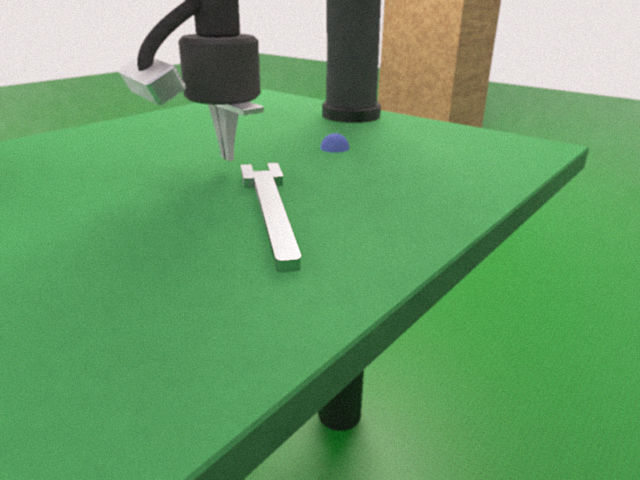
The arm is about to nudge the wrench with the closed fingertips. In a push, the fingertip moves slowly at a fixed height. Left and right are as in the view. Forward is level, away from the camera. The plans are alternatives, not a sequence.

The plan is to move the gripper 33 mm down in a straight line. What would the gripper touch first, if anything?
The table

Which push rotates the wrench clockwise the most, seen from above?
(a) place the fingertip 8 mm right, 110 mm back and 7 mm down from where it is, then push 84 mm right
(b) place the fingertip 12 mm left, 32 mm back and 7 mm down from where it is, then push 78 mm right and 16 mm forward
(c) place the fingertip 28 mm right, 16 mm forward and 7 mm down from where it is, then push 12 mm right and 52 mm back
(b)

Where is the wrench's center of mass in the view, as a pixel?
(270, 203)

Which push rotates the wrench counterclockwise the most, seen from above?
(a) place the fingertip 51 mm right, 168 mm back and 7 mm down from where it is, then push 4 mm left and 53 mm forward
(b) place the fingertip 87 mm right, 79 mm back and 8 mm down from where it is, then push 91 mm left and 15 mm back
(b)

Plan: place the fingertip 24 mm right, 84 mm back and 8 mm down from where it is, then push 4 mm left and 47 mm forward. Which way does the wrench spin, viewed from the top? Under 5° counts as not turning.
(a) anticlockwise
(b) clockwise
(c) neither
c

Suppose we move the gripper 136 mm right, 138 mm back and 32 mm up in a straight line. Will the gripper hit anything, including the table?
No.

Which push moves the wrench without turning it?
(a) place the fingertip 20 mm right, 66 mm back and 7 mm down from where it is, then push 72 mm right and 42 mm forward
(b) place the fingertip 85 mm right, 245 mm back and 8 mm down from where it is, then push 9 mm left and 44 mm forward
(b)

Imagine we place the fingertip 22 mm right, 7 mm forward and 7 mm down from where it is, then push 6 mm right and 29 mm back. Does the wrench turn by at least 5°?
No

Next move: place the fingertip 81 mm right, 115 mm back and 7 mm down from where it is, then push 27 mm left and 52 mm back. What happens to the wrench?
It slides, and turns clockwise by about 15° (seen from above).

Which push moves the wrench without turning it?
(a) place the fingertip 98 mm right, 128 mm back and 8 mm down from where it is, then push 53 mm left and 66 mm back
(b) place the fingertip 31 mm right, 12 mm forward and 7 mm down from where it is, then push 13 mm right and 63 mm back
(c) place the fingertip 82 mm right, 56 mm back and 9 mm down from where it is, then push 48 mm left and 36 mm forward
(b)
